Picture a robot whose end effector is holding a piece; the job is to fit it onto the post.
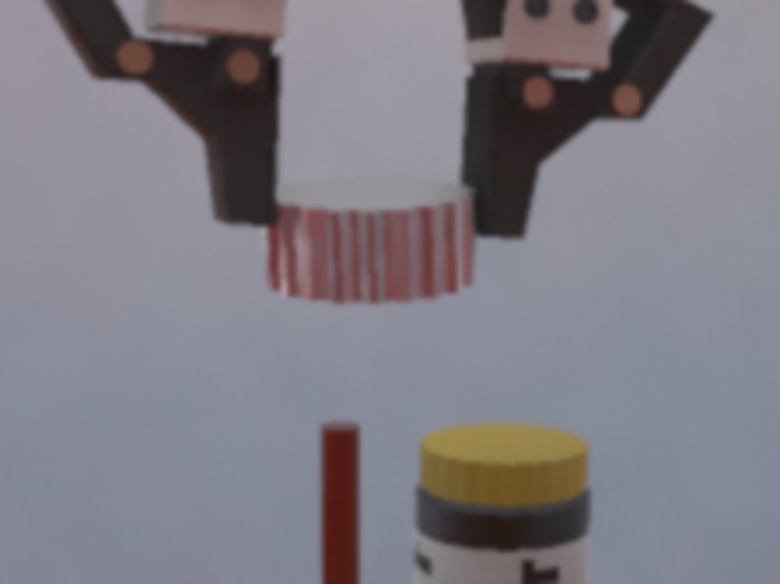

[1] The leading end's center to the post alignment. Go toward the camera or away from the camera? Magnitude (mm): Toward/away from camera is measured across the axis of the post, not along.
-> Unclear from this view: probably between 11.0 mm toward and 1.0 mm toward. I'd look again from closer, or from another side.
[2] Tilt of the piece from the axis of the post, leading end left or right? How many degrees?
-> right, 2 deg
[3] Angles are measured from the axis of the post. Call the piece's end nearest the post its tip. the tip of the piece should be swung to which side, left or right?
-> left
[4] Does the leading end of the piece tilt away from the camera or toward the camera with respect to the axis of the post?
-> away
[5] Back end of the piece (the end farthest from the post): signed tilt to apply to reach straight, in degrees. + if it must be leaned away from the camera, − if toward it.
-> 4°
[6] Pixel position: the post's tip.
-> x=340, y=425
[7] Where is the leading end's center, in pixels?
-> x=372, y=280
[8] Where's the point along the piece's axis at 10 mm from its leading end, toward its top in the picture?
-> x=369, y=217
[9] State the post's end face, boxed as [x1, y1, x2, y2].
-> [320, 421, 360, 430]
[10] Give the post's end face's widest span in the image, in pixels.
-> 40 px
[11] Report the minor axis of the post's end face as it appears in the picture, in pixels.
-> 9 px
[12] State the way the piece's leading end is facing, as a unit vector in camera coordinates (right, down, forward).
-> [-0.01, 0.96, 0.29]
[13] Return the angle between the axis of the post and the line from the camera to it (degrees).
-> 76 deg
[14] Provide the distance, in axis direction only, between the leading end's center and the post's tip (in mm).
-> 22.6 mm
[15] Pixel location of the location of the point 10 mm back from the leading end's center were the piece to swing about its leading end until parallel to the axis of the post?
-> x=372, y=217
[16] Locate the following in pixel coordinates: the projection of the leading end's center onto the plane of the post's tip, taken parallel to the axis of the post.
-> x=371, y=419
